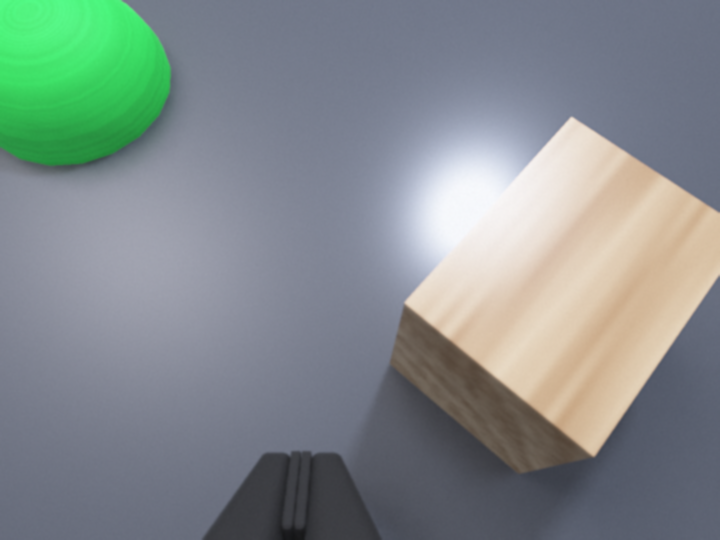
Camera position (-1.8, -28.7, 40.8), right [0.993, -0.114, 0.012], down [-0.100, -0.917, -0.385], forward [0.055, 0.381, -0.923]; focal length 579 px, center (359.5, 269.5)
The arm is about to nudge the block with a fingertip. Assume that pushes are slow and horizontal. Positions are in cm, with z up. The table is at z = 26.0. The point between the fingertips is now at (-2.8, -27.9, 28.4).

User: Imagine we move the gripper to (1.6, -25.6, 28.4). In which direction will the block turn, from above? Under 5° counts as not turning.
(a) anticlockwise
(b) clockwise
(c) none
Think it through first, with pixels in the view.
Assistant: The push goes from (302, 478) to (491, 343).
In the view, it goes mostly right.
The center of mass is at (543, 307).
The push's line passes through the center of mass.
Pushing right, through the center of mass, slides it with almost no turn.
Answer: c

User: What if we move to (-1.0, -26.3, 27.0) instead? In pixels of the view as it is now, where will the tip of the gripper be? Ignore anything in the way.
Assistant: (377, 399)

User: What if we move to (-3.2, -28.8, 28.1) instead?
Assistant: (285, 524)
